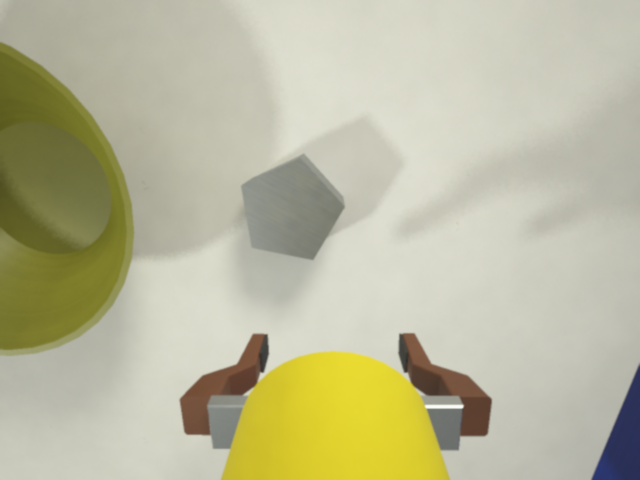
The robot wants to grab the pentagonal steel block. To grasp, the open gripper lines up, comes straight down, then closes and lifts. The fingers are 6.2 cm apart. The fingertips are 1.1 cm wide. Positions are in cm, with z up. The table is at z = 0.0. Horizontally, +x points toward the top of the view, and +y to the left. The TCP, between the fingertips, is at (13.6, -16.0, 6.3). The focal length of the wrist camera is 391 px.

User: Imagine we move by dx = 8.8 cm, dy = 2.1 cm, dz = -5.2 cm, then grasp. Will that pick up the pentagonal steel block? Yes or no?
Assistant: No

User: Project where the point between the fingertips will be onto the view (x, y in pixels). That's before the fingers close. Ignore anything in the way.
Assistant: (296, 148)

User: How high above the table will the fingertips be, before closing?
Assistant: 1.1 cm

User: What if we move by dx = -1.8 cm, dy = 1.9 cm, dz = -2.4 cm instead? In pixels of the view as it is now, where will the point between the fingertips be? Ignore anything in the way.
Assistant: (298, 348)

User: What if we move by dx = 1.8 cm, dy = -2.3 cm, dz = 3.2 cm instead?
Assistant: (394, 347)

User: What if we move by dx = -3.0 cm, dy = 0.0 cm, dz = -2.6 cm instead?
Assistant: (332, 365)

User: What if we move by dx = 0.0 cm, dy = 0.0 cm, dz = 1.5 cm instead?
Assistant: (333, 361)

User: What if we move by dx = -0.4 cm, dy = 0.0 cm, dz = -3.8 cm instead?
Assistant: (332, 313)

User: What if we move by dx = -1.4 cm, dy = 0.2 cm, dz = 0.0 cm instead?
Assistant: (328, 368)

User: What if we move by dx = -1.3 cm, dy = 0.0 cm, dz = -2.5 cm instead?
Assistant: (332, 339)
